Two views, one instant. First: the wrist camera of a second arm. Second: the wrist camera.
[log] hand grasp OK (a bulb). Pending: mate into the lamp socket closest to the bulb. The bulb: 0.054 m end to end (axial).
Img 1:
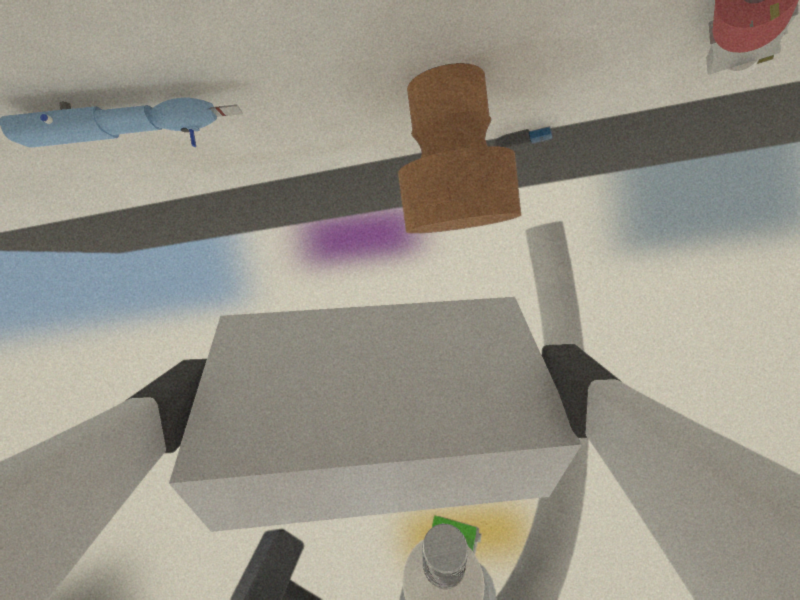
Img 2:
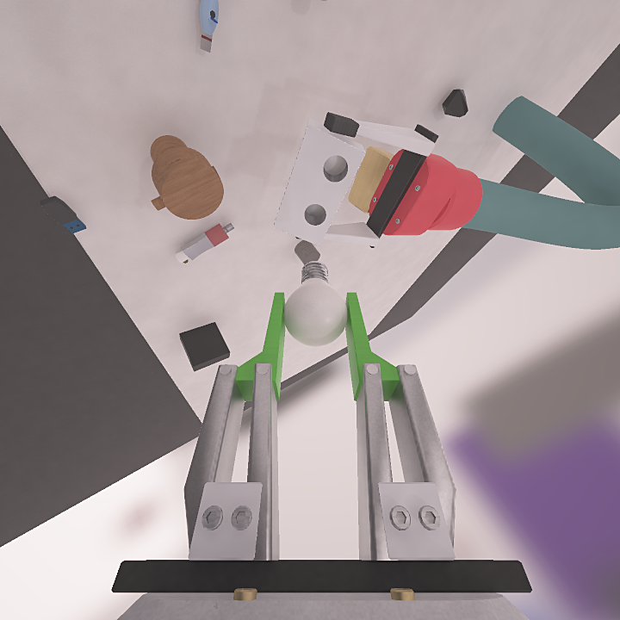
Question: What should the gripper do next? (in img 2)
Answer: Swing the bulb's back end 2 degrees left and 4 degrees towards the camera, pivoting on its leading end. Shift the bulb 1.5 mm left and 7.6 mm towards the camera. Then guide it straight in.
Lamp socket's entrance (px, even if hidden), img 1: (438, 448)
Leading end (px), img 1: (445, 547)
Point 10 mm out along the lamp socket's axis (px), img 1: (435, 466)
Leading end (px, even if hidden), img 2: (314, 271)
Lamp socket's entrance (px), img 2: (315, 215)
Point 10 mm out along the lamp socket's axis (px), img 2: (314, 220)
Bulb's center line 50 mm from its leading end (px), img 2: (315, 333)
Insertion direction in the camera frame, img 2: [0.04, -0.68, 0.73]
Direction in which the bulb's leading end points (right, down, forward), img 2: [0.00, -0.73, 0.68]
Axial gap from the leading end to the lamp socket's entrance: 66.9 mm
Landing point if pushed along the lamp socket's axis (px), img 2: (316, 224)
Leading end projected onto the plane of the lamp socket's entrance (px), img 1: (466, 461)

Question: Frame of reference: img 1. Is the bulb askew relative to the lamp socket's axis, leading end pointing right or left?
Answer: Left
